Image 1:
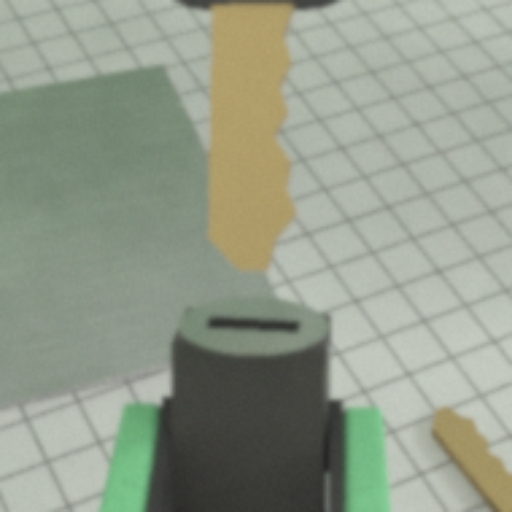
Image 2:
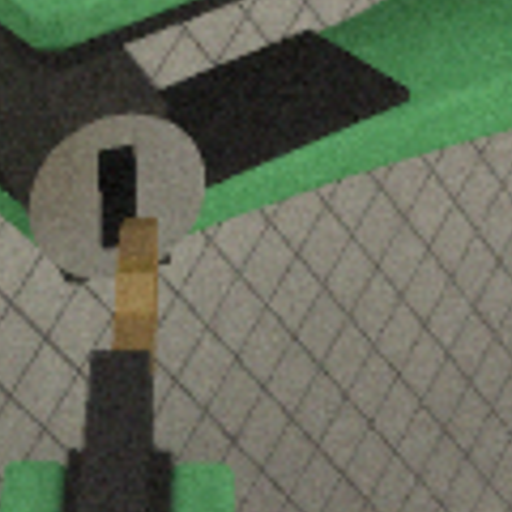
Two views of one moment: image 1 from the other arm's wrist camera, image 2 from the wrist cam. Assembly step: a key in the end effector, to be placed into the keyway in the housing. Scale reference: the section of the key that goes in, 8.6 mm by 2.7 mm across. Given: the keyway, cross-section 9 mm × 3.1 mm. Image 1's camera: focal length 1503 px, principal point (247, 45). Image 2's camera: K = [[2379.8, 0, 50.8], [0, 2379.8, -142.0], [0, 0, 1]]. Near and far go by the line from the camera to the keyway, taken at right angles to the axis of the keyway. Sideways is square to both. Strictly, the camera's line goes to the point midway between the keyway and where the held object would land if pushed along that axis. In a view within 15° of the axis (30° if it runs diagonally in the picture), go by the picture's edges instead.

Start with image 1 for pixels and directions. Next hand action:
Tilt the key's tail end 21° toward the camera, pivoting on its leading end. Then guide it straight in.
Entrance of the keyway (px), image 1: (253, 324)
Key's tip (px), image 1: (253, 270)
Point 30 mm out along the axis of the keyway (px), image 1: (256, 20)
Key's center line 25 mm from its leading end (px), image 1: (256, 15)
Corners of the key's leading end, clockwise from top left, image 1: (238, 270), (265, 270), (268, 271), (242, 271)
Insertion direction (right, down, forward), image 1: [-0.01, 0.98, 0.20]
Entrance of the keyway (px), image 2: (117, 197)
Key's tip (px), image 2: (140, 232)
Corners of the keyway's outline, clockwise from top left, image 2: (97, 150), (134, 143), (138, 243), (101, 250)
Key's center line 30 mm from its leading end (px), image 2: (124, 493)
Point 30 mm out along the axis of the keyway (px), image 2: (260, 413)
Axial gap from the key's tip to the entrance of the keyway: 6 mm
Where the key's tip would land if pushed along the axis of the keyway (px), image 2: (117, 197)
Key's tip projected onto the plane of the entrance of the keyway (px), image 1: (253, 324)

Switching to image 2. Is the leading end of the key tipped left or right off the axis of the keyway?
Right

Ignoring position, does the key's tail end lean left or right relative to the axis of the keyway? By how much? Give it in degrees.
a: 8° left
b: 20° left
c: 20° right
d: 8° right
b
